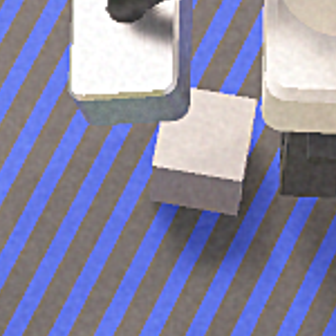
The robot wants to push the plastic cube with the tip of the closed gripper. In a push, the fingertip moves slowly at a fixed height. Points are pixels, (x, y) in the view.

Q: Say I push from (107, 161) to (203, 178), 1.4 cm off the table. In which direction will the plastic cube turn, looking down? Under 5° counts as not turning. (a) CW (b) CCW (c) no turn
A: b
